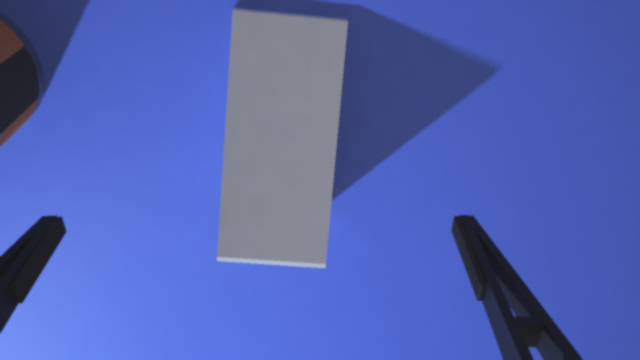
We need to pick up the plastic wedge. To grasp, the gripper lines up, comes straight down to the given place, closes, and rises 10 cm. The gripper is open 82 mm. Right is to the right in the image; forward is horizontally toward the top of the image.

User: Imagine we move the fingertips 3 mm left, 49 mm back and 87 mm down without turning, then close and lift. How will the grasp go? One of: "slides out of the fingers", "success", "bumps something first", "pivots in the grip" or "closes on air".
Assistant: success

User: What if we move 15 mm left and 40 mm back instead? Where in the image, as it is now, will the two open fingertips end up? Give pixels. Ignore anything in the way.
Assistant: (45, 354) and (373, 352)

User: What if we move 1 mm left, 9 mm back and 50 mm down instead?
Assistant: (132, 145) and (406, 145)

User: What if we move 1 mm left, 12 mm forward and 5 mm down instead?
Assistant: (54, 163) and (450, 163)

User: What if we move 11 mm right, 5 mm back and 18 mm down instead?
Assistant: (144, 196) and (476, 195)
